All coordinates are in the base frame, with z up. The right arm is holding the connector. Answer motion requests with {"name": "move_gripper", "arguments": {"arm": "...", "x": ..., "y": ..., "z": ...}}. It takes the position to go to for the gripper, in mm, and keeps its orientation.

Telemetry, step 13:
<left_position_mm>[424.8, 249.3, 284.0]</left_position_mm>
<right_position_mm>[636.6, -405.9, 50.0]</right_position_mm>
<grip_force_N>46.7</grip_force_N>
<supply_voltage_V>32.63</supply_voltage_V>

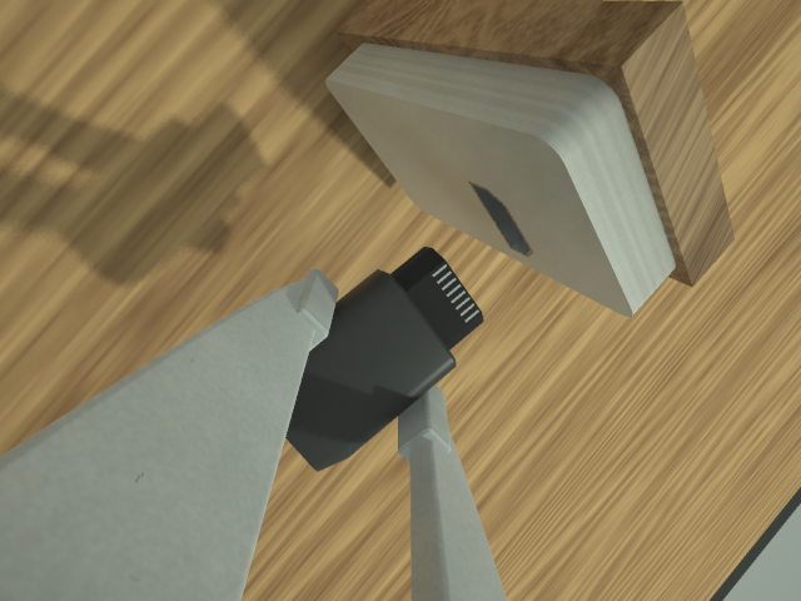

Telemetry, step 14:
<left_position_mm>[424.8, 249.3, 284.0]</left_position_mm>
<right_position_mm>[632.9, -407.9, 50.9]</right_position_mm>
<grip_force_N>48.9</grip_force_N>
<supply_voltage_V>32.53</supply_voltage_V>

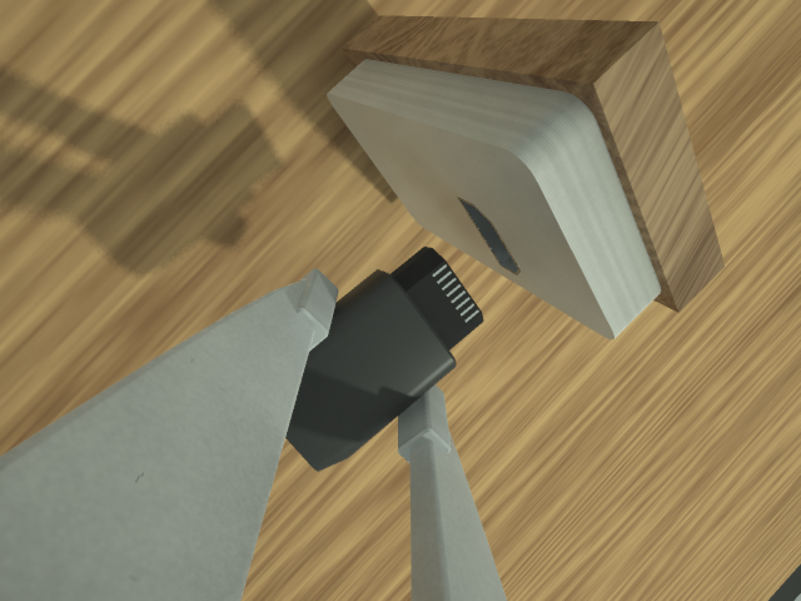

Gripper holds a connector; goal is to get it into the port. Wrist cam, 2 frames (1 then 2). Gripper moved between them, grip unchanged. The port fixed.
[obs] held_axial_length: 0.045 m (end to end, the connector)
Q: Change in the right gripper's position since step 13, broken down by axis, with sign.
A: [-3.7, -2.0, 0.9]
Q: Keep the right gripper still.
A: {"name": "move_gripper", "arguments": {"arm": "right", "x": 632.9, "y": -407.9, "z": 50.9}}
